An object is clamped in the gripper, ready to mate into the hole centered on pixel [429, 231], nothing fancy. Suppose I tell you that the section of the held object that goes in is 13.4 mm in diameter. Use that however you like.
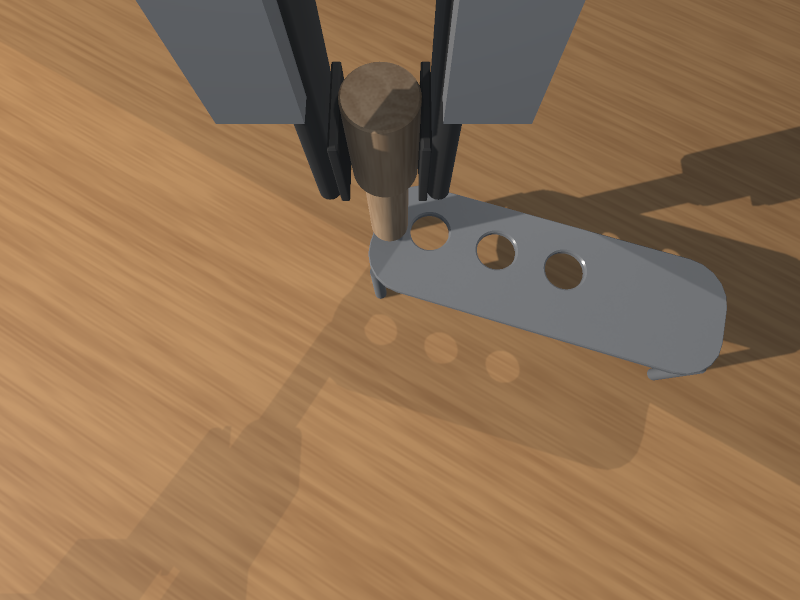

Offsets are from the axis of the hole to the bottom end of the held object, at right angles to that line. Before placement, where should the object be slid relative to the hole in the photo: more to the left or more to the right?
It should be slid more to the right.
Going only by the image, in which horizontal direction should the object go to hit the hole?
Rightward
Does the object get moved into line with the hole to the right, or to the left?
right
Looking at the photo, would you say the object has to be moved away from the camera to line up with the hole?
No
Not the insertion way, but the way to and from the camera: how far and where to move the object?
1.1 mm closer to the camera
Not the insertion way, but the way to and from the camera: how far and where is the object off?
1.1 mm too far from the camera
